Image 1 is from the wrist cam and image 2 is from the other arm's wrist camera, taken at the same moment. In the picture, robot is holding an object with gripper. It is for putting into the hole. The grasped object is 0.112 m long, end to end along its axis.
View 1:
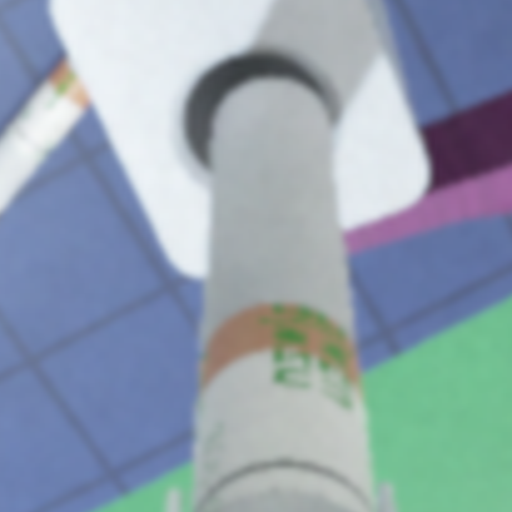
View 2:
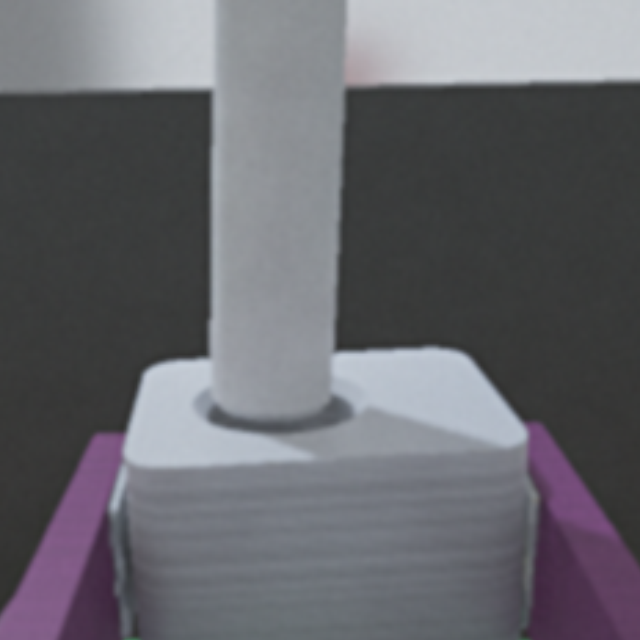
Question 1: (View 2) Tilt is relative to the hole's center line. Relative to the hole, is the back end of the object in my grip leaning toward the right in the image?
Yes
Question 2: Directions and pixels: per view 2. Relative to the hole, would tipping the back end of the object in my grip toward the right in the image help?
No
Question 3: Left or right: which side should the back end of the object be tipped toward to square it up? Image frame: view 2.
Left
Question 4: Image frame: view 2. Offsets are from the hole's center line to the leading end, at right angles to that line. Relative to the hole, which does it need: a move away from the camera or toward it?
away
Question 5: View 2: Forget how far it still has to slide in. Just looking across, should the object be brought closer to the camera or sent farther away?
farther away
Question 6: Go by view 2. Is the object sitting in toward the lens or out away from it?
in
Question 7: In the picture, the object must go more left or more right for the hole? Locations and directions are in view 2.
More right
